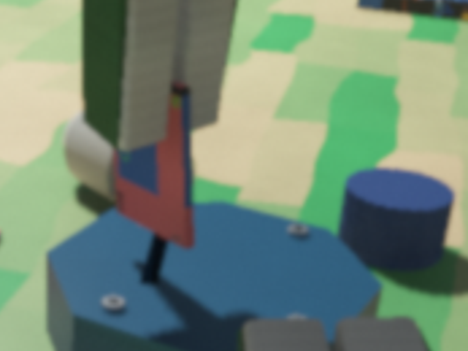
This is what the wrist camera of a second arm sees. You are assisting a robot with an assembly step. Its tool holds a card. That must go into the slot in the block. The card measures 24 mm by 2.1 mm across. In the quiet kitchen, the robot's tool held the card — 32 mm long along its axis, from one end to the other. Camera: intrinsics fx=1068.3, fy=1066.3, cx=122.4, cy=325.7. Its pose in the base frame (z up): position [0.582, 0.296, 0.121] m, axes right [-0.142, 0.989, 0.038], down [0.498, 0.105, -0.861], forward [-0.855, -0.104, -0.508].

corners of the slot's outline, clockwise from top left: (154, 230), (171, 231), (157, 285), (139, 283)
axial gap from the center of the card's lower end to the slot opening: 8.9 mm
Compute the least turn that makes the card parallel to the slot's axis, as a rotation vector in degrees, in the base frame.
[-6, 0, 0]
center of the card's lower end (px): (154, 229)
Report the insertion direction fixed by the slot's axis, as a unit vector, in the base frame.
[0.00, 0.00, -1.00]
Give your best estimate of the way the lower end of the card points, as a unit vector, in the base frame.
[0.01, 0.10, -1.00]
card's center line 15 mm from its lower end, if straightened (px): (158, 159)
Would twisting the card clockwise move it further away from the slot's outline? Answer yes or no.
No
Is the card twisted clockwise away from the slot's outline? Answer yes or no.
No
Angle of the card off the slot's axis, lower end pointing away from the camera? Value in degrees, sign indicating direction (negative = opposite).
-1
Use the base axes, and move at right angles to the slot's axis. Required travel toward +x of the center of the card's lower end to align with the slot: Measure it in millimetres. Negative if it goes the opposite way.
-5.8
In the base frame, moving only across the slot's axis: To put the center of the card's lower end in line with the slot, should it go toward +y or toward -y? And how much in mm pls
+y, 0.1 mm
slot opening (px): (155, 256)
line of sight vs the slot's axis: 63°
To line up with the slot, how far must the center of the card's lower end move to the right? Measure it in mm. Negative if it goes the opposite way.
0.6
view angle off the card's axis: 66°
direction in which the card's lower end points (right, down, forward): [0.06, 0.87, 0.49]
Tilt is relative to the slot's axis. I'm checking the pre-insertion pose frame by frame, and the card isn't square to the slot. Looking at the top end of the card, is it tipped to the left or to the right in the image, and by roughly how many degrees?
To the left, about 6°
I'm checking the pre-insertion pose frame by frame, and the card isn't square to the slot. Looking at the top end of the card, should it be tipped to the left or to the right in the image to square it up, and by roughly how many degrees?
To the right, about 6°
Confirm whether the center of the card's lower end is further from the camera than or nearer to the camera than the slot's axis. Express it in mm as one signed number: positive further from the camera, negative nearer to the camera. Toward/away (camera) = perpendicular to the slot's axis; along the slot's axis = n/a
-5.8
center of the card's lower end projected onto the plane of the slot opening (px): (152, 268)
